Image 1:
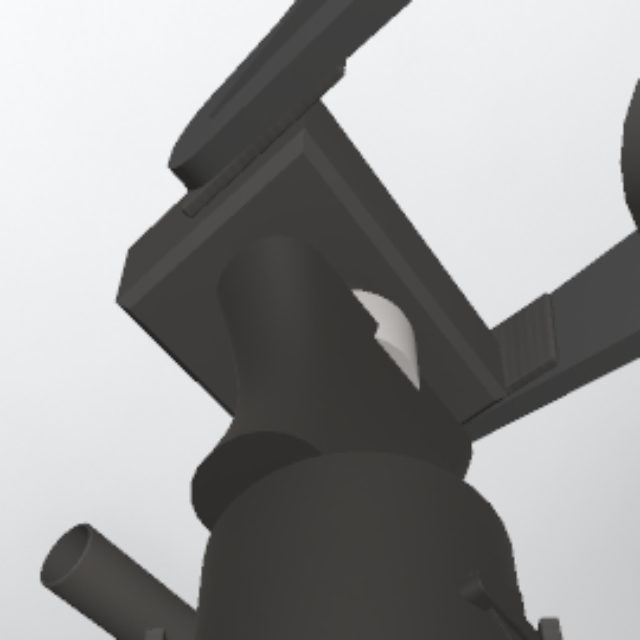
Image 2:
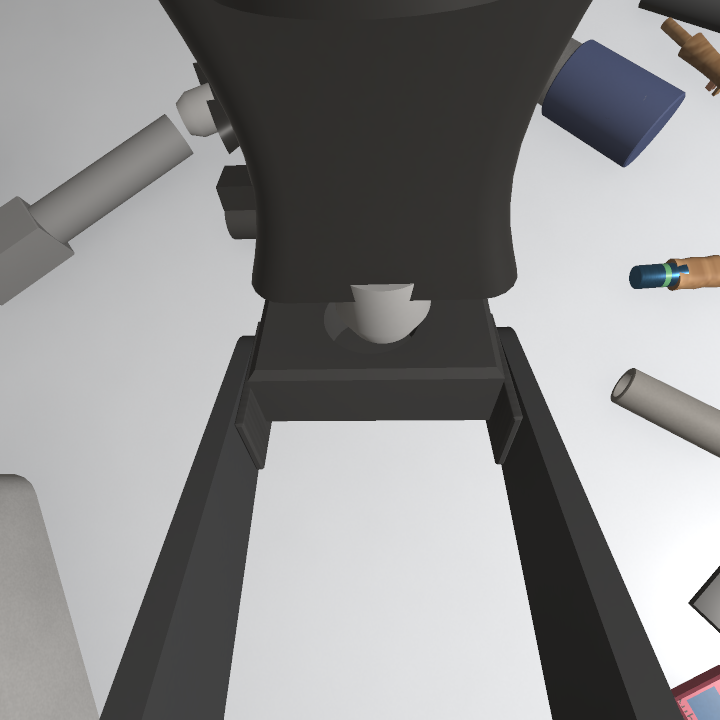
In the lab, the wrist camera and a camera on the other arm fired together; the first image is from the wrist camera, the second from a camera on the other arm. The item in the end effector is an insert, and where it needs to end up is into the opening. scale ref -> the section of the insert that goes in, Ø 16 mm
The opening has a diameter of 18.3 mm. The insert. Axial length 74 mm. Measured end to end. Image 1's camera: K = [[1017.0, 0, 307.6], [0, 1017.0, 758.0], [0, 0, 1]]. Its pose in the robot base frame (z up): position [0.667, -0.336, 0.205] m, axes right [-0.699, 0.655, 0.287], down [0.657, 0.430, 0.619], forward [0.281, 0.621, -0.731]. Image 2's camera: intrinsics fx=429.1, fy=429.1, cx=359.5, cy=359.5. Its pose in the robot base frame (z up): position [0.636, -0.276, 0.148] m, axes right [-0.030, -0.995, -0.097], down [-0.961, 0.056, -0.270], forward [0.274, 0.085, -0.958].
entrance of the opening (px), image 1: (335, 348)
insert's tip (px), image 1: (351, 332)
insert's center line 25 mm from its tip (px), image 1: (354, 450)
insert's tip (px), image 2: (382, 318)
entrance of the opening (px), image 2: (371, 315)
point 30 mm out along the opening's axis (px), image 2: (364, 164)
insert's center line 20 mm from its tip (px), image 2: (381, 221)
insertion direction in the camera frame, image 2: [0.05, 0.60, 0.80]
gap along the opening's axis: 4.1 mm
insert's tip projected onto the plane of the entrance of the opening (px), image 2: (383, 333)
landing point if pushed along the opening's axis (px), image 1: (351, 316)
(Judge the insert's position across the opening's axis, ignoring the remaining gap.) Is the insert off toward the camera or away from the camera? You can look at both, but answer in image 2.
toward the camera
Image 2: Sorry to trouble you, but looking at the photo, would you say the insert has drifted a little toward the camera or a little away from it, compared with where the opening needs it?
toward
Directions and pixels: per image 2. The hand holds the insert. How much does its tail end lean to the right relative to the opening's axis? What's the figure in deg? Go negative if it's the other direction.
0
